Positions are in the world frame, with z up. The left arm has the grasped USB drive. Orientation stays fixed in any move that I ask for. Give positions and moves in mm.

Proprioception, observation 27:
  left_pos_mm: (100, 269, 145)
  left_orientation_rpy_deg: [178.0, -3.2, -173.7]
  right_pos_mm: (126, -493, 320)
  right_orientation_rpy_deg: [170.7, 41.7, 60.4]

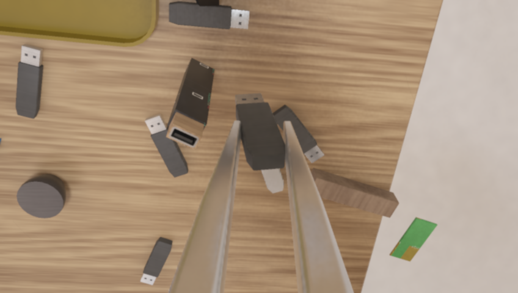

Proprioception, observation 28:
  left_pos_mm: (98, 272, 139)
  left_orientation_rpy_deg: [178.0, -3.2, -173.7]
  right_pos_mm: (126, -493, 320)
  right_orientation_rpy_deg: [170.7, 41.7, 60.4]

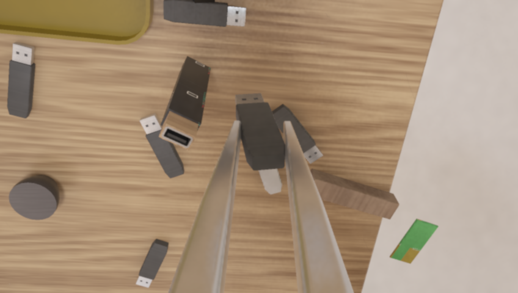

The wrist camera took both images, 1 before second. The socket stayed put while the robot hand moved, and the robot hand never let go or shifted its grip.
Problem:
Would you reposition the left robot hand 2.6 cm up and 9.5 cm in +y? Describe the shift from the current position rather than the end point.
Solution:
(0, 95, 26)
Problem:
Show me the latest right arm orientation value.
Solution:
[170.7, 41.7, 60.4]
